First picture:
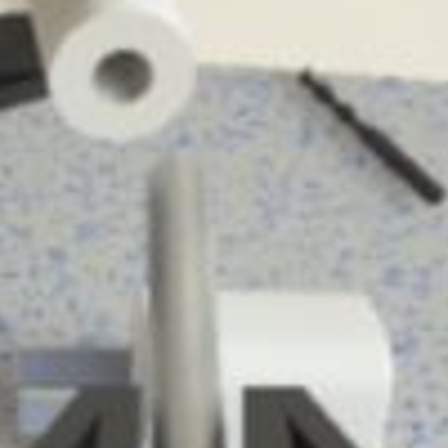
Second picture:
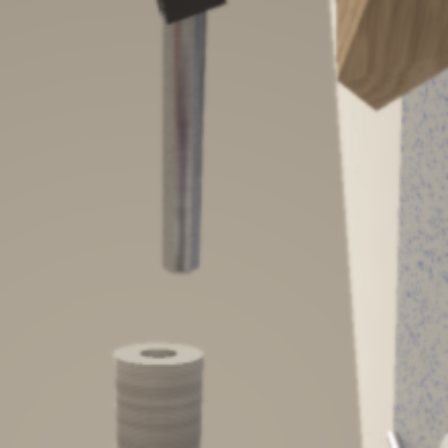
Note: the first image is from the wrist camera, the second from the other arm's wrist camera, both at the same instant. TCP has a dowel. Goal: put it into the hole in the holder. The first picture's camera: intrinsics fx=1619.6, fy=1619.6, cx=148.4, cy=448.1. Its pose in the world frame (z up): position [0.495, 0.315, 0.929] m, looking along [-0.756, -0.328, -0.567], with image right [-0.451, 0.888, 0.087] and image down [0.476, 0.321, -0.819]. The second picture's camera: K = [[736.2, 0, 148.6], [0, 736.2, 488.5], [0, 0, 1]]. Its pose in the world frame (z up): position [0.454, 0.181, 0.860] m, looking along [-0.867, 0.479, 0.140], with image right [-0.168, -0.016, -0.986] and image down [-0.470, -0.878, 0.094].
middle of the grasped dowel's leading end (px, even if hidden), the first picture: (176, 177)
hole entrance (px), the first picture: (122, 77)
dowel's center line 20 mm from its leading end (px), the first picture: (182, 317)
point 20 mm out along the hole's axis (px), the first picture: (161, 201)
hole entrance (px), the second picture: (158, 353)
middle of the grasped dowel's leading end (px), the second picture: (180, 269)
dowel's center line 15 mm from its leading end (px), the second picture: (182, 161)
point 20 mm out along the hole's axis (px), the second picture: (159, 213)
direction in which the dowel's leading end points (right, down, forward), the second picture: [0.01, 0.84, 0.55]
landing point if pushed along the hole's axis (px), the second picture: (179, 349)
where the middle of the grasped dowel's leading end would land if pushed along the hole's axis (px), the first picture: (152, 106)

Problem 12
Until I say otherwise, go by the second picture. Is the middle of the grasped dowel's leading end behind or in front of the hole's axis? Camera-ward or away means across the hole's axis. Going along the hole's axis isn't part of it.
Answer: behind

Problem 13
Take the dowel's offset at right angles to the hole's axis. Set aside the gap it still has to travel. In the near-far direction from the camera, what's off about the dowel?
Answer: It's too far from the camera.

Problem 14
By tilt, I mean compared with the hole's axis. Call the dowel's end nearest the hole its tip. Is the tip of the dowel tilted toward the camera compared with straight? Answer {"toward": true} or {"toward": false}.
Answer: {"toward": false}

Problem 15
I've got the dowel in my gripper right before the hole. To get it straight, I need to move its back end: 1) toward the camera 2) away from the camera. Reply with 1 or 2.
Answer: 2
